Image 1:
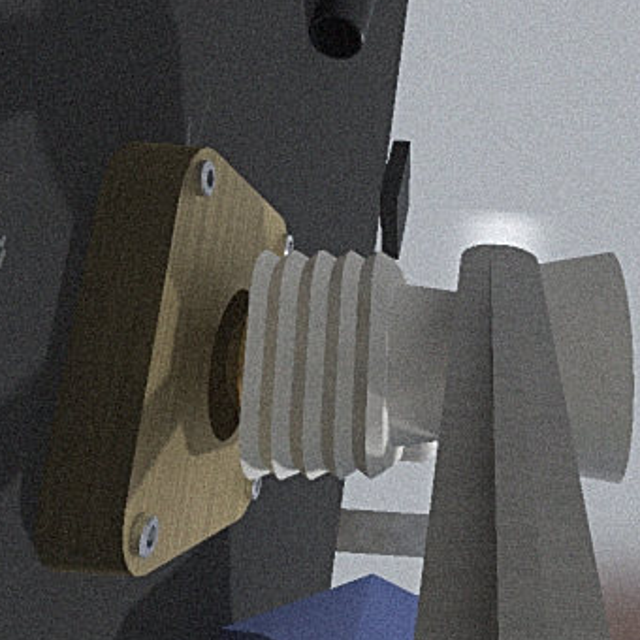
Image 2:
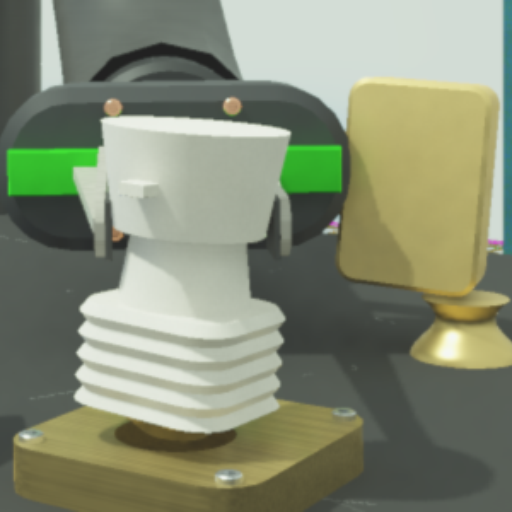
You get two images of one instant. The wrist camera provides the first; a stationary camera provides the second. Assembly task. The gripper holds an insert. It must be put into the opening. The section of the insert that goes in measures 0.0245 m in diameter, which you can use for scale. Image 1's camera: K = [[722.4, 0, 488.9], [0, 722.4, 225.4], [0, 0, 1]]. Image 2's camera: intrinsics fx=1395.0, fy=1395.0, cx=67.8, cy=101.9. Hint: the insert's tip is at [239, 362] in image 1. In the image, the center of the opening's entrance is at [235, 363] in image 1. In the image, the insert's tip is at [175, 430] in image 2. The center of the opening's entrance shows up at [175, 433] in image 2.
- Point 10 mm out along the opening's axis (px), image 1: [293, 367]
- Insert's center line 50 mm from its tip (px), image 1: [527, 364]
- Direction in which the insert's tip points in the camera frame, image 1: [-1.00, -0.01, -0.01]
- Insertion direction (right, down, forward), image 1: [-1.00, -0.08, -0.03]
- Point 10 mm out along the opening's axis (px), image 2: [174, 386]
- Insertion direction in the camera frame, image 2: [0.02, 1.00, 0.06]
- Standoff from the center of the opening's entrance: 1 mm
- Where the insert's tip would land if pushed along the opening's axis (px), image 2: [175, 433]
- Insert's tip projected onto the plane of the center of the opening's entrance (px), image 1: [236, 362]

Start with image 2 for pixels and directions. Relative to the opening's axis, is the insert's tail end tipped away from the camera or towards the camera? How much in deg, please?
0°

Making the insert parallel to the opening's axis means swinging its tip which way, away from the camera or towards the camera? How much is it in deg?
0°

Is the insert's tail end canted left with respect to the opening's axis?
No

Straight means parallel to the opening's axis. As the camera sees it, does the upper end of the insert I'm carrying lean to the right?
Yes

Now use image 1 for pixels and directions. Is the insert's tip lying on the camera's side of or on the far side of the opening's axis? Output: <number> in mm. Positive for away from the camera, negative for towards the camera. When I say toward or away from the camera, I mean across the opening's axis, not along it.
0

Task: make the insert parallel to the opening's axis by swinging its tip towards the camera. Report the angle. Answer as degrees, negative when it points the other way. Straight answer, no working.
2

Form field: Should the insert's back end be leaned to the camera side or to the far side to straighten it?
The back end should be leaned 2° to the far side.
